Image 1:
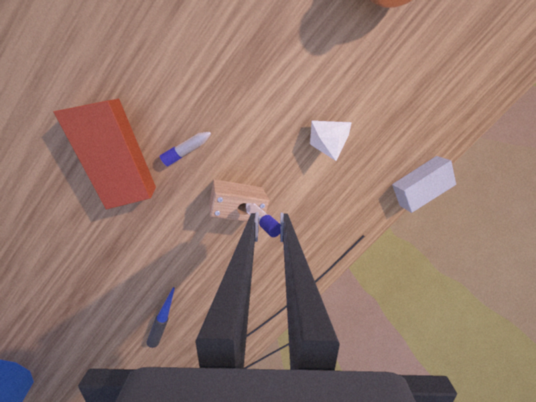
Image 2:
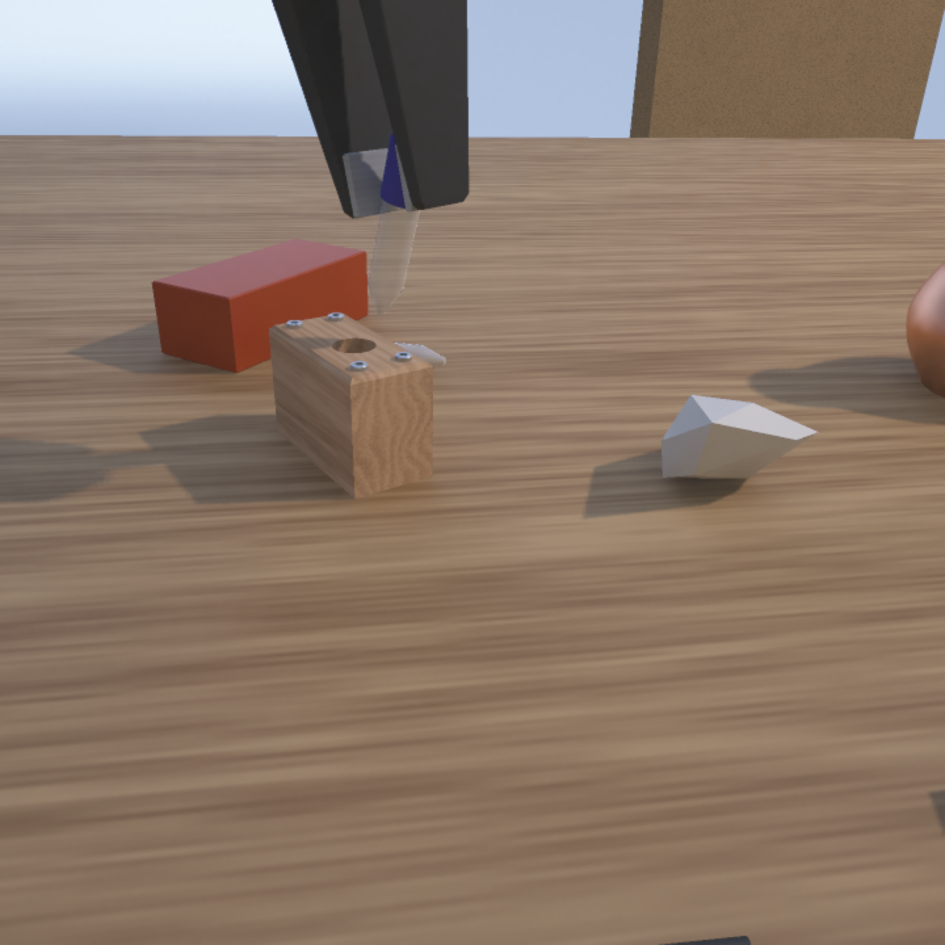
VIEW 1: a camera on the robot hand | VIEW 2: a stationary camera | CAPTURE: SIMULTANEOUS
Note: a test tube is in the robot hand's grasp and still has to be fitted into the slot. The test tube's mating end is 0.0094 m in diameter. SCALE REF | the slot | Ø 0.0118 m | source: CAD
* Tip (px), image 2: (380, 313)
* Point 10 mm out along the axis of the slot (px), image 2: (352, 309)
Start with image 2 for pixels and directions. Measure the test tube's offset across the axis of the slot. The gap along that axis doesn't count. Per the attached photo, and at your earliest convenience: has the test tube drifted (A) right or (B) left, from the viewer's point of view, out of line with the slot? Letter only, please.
A
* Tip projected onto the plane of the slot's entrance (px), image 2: (380, 340)
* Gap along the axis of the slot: 7.7 mm
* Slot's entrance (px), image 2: (354, 345)
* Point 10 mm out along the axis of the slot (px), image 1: (245, 214)
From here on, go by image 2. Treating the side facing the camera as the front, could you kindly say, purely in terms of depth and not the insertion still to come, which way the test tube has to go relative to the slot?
Toward the front
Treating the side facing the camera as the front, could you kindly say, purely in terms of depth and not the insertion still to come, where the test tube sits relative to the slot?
Behind it
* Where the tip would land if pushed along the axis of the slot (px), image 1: (246, 200)
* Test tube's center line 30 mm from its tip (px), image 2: (400, 207)
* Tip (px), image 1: (247, 204)
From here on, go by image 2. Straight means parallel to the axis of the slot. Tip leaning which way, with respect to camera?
Away from the camera.
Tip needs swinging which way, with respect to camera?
Toward the camera.
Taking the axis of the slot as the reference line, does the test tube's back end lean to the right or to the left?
Right
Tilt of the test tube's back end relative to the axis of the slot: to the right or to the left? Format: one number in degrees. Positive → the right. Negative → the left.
10.9
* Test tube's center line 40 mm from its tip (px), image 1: (270, 226)
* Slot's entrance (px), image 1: (243, 209)
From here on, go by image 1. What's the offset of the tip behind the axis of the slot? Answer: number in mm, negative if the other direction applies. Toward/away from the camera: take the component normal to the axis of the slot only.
-7.0
